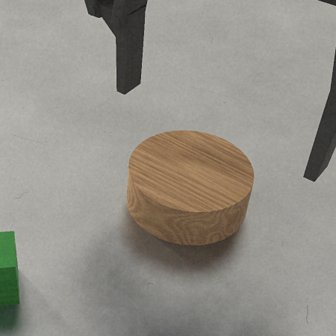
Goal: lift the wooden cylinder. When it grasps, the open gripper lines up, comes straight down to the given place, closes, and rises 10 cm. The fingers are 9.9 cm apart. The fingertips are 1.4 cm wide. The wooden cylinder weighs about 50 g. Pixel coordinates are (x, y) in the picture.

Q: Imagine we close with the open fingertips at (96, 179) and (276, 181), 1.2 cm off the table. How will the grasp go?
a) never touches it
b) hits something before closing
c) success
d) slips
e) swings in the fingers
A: c
